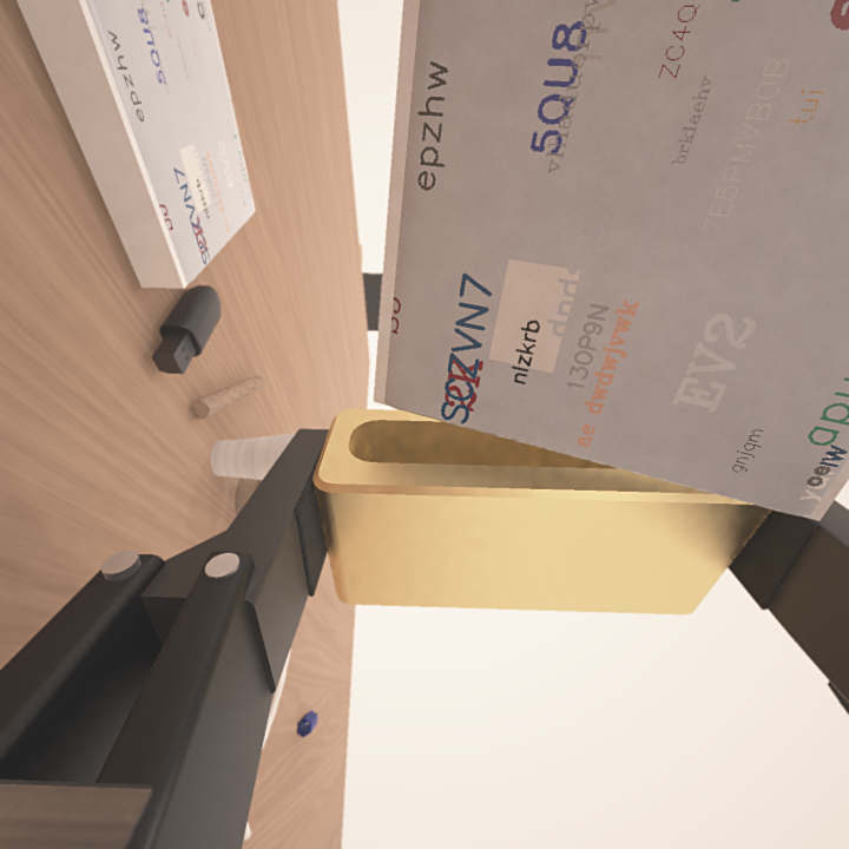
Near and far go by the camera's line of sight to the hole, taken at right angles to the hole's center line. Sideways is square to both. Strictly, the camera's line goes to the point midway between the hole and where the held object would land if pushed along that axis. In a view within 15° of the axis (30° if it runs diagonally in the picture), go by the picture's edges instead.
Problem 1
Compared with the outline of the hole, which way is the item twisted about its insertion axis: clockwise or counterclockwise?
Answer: It's twisted clockwise.
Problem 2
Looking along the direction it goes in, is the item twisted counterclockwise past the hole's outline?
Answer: No.
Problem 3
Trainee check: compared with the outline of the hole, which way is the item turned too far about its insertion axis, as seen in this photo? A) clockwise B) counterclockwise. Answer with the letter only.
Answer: A
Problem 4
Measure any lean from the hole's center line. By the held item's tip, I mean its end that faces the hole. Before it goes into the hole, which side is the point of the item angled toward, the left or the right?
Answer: It's angled toward the left.
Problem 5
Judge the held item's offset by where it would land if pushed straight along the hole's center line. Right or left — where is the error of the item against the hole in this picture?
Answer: Right
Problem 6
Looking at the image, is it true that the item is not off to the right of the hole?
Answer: No
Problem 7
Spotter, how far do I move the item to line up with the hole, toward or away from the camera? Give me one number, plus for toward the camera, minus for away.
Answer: -4 mm
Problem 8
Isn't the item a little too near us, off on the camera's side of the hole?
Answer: Yes
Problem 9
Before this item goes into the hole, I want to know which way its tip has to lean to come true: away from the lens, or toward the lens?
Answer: Away from the lens
